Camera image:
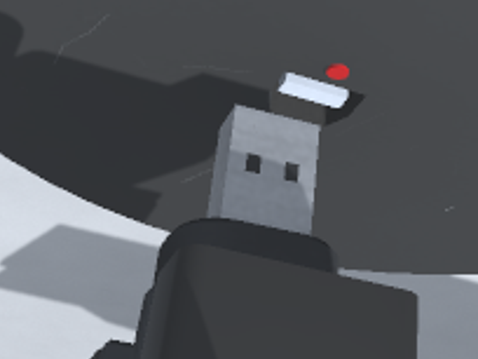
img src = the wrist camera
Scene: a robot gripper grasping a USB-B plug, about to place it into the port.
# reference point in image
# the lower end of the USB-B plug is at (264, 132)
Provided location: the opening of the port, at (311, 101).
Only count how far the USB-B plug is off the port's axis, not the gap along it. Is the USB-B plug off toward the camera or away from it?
toward

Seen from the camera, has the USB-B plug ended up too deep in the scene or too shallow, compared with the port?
Too shallow

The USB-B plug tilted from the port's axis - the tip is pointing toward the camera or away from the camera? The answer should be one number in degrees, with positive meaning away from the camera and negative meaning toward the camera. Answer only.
2
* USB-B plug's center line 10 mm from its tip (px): (253, 229)
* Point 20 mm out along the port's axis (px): (283, 298)
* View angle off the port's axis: 59 deg
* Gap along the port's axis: 5.0 mm
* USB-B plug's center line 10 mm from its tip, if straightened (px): (248, 231)
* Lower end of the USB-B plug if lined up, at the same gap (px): (305, 146)
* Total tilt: 3 deg
